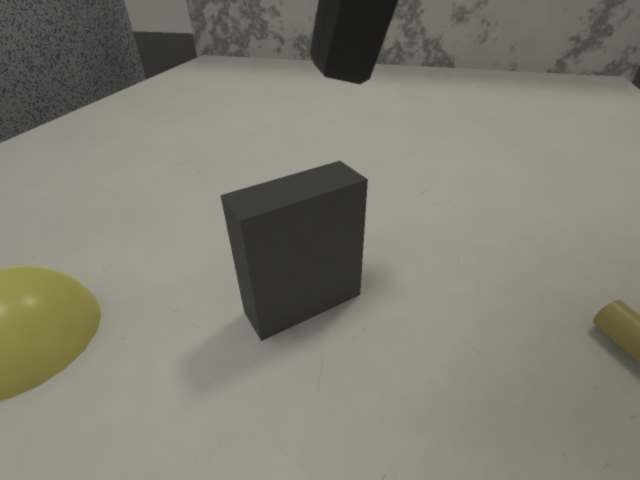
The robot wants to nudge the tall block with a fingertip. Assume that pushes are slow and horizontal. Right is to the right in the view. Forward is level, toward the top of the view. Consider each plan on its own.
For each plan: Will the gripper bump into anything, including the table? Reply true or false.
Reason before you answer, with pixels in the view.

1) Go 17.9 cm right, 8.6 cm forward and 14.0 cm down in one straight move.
Path of the gripper's tip: (336, 74) to (621, 272)
Height above the table: 12.8 cm to -1.2 cm
After 22.0 cm, a finger hits the table at (608, 260).
Answer: true

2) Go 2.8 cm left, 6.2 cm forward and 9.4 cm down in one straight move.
Path of the gripper's tip: (336, 74) to (274, 241)
Height above the table: 12.8 cm to 3.4 cm
After 7.1 cm, a finger hits the tall block at (295, 197).
Answer: true

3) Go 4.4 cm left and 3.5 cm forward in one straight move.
Path of the gripper's tip: (336, 74) to (182, 44)
Height above the table: 12.8 cm to 12.8 cm
Nothing is in the way.
Answer: false
